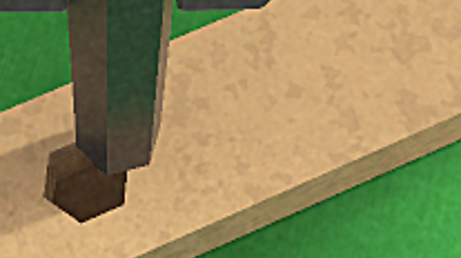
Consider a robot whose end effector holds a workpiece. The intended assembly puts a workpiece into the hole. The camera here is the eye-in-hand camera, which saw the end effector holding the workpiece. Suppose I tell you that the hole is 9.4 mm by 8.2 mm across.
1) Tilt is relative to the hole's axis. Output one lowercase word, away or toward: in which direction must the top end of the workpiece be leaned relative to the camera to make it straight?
toward
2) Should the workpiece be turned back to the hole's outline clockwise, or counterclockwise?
counterclockwise
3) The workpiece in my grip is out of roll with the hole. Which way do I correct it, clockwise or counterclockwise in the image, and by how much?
Counterclockwise, by 9.3°.
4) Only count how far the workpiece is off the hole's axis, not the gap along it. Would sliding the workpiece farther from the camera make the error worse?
Yes
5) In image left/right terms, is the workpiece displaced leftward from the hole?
No
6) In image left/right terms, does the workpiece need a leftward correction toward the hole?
Yes
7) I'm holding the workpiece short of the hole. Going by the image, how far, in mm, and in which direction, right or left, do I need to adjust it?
3.5 mm, left
